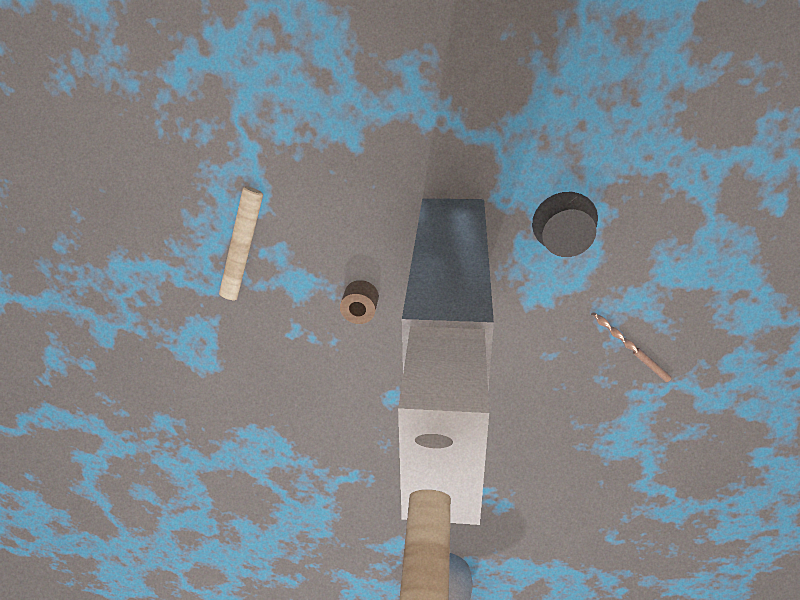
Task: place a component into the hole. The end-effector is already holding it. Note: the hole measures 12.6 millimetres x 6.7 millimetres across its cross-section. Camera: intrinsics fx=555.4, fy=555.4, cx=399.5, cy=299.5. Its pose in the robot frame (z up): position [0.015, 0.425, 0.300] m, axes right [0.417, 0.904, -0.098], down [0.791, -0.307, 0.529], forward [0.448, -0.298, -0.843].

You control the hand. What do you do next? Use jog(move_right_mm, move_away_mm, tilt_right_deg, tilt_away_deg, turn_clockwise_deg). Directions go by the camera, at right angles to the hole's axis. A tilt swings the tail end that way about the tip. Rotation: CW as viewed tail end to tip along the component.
jog(0.1, -0.1, 0, 0, 0)
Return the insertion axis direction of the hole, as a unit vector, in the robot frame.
[0.00, 0.00, -1.00]
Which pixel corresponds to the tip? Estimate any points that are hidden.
x=430, y=494
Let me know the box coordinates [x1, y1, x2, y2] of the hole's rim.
[415, 433, 452, 448]
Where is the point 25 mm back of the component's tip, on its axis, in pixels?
x=425, y=574
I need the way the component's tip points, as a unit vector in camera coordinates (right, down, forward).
[0.09, -0.53, 0.84]
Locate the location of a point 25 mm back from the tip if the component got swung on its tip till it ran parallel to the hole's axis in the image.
x=425, y=574
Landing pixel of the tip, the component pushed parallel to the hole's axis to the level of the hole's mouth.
x=433, y=441
